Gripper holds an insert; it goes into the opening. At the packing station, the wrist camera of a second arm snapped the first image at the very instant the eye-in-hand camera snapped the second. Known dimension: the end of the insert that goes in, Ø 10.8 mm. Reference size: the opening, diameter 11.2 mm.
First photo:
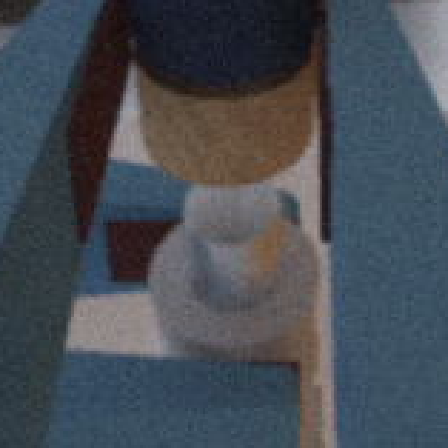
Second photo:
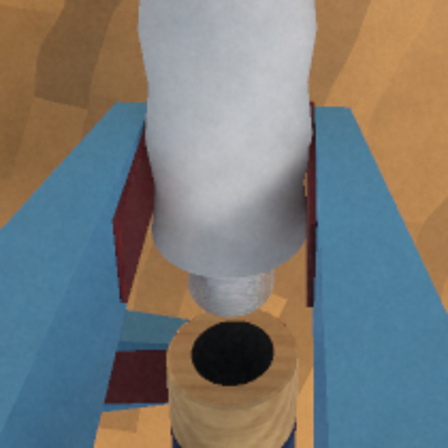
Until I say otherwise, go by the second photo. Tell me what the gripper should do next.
It's lined up and straight, so slide it straight in.
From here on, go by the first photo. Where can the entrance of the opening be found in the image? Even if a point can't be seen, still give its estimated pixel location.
(228, 125)
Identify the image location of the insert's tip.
(231, 206)
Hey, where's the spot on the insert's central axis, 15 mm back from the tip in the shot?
(236, 300)
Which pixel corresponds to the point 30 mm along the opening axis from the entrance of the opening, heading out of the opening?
(237, 321)
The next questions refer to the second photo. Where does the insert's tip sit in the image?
(231, 286)
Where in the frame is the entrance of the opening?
(232, 351)
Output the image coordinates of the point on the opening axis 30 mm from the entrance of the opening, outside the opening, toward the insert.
(229, 166)
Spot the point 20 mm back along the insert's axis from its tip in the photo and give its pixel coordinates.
(229, 156)
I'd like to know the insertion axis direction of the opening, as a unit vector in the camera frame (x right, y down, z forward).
[-0.02, 0.90, 0.43]
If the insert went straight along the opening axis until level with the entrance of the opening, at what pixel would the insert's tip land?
(232, 351)
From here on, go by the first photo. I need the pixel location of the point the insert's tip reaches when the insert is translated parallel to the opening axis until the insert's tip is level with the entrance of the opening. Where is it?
(228, 125)
